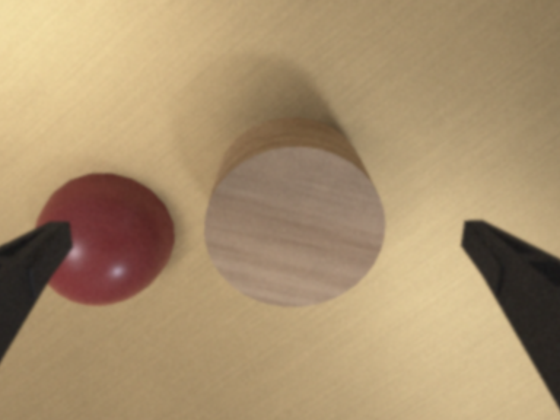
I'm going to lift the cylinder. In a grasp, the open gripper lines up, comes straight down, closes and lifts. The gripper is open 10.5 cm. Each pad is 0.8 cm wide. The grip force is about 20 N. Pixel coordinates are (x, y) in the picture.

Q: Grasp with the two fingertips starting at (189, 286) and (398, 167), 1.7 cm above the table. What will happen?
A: It's held firmly, and lifts cleanly.
